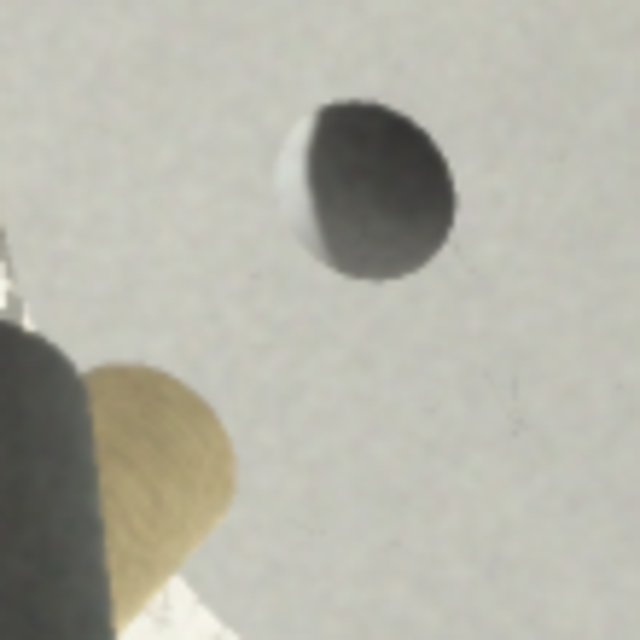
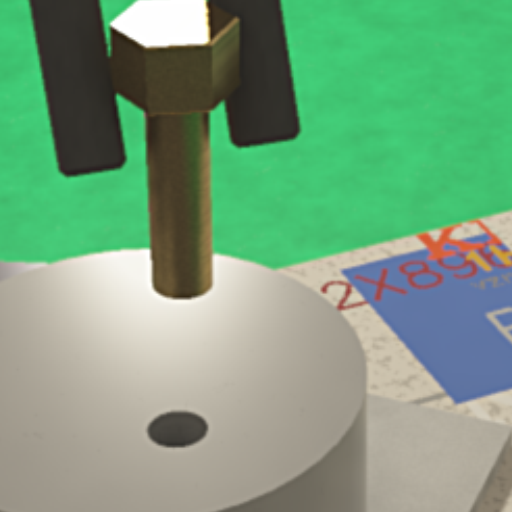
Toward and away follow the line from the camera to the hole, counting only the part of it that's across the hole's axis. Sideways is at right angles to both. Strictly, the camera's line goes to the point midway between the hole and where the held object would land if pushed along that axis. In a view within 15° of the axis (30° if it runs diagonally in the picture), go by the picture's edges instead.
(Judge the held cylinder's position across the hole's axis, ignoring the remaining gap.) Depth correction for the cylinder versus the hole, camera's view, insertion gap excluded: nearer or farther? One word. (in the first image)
nearer
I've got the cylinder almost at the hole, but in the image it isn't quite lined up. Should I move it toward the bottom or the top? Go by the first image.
top
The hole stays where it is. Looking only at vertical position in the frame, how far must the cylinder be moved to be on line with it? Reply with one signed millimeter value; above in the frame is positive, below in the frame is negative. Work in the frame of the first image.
+2.1 mm
